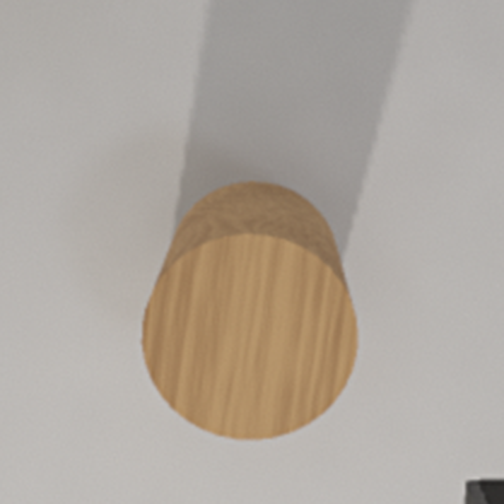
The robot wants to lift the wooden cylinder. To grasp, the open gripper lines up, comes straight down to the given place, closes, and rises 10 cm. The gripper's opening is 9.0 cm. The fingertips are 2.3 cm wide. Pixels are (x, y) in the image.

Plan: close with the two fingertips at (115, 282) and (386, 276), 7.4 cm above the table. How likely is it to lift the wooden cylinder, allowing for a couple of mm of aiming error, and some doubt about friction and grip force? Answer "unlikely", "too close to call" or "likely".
likely
